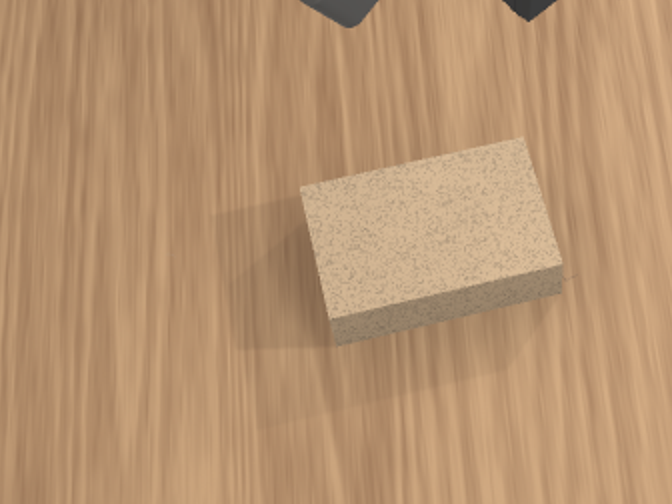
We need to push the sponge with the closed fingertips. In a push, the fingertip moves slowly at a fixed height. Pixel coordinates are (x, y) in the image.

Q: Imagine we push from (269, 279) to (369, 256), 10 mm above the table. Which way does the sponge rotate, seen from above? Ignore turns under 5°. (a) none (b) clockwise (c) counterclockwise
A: a
